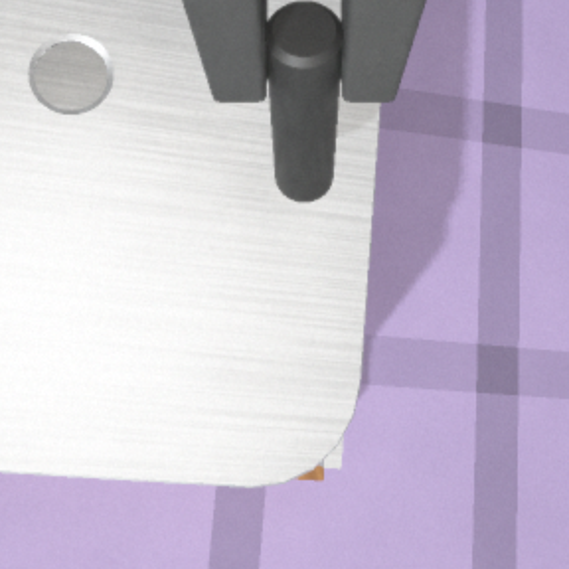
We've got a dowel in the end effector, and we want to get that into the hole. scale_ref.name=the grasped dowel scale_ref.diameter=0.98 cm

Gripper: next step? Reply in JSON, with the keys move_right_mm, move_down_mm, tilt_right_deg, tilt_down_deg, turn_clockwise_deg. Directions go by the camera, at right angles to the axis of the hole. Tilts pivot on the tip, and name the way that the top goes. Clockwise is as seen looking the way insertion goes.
{"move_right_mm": -38.5, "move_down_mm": -17.3, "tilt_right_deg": 15, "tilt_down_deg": 14, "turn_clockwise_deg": 0}
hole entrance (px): (71, 73)
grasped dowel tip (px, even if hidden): (304, 177)
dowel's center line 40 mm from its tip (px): (304, 59)
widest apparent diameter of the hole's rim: 74 px
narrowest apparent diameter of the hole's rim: 69 px
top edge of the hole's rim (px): (74, 39)
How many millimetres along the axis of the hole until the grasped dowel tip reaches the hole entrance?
Unclear when looking along the axis: about 5 to 22 mm. A look from the side would settle it.
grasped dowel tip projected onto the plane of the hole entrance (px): (290, 183)
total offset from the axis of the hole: 42.2 mm
